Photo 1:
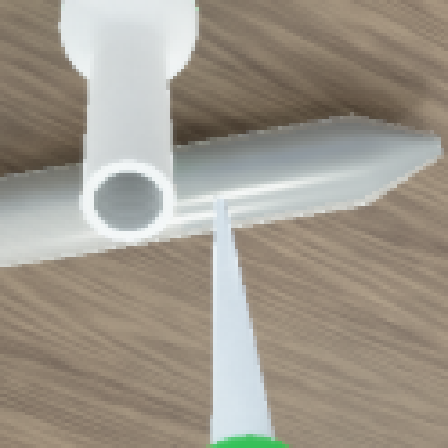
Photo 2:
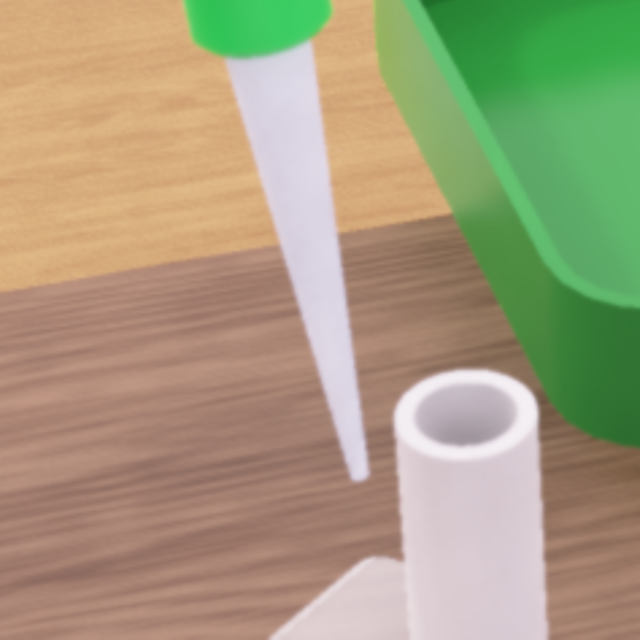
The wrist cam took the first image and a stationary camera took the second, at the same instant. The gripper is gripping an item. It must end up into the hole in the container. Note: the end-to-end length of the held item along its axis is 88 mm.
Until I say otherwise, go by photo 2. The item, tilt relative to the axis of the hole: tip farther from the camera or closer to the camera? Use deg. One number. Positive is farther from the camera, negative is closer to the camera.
-8

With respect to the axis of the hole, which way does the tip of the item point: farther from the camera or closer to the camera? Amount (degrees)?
closer, 8 degrees

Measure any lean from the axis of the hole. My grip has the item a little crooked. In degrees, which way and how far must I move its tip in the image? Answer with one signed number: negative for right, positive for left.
7°

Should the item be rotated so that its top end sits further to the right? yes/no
yes

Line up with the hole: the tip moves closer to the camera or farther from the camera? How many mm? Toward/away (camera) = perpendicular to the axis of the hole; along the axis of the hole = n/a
farther, 8.8 mm

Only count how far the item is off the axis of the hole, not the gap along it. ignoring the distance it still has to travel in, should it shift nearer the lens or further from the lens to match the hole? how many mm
further from the lens, 8.8 mm
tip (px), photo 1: x=219, y=200
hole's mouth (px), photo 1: x=128, y=201
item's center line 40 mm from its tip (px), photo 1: x=238, y=396
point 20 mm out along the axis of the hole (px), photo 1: x=128, y=274
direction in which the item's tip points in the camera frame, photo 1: [-0.01, -0.63, 0.78]
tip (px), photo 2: x=359, y=475
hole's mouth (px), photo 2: x=466, y=414
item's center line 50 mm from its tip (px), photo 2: x=266, y=40
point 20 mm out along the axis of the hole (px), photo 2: x=457, y=260
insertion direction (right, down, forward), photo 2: [-0.04, 0.84, 0.54]
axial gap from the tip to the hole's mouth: 0.3 mm
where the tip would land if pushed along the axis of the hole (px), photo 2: x=360, y=477
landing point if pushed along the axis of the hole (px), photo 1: x=219, y=199

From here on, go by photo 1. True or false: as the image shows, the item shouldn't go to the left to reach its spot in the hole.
False

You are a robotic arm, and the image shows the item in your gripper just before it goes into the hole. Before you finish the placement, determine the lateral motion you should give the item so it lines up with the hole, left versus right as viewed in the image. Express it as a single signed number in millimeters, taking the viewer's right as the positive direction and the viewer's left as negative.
-14.2 mm
